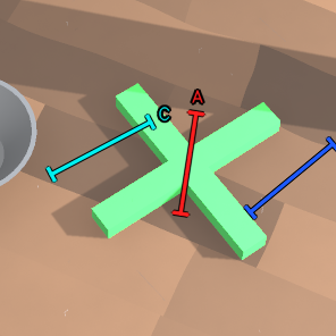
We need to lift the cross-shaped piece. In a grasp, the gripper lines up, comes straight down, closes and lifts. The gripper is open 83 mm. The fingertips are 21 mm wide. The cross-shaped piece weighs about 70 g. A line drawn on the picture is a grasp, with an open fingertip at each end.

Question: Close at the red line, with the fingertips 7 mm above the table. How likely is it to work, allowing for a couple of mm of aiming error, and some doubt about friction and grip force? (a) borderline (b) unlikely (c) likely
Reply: c
